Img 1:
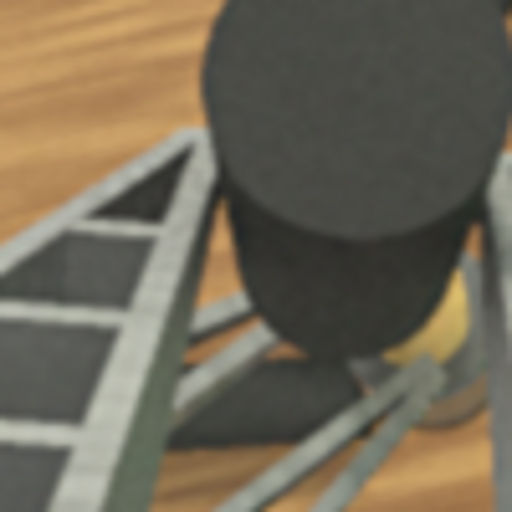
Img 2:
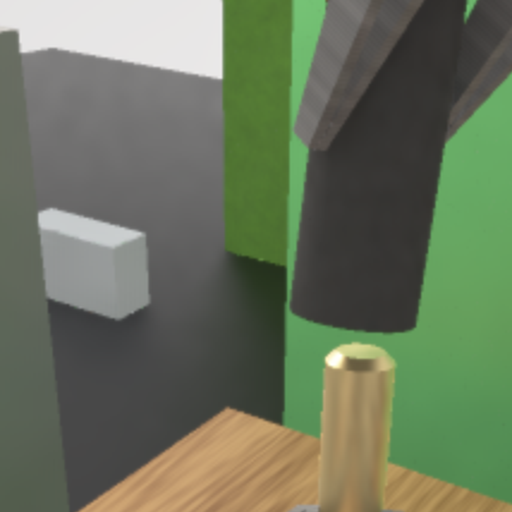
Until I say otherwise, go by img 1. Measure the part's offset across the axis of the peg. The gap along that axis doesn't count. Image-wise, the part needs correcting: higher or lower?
Higher
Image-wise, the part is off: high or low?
Low
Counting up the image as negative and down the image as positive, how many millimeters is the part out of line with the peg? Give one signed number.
+0.8 mm
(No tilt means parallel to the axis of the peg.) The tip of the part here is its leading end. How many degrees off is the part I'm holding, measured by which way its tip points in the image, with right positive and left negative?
-6°
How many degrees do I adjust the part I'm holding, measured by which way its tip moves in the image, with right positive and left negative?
6°
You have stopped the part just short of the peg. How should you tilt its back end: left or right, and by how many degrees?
Left, 6°
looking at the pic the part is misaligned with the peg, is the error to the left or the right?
to the left
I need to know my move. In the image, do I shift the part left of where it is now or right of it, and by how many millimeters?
Right of it, 3.8 mm
